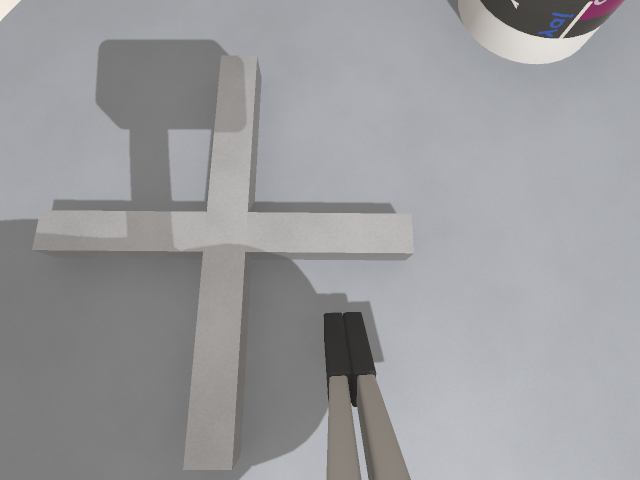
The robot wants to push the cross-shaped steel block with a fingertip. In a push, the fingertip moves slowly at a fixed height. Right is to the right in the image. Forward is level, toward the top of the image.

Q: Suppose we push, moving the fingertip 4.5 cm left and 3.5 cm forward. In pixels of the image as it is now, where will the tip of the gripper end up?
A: (223, 232)

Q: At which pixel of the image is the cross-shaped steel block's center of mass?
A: (229, 236)

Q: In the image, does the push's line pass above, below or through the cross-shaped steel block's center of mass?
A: Through it

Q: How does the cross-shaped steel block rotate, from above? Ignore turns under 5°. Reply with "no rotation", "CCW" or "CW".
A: no rotation
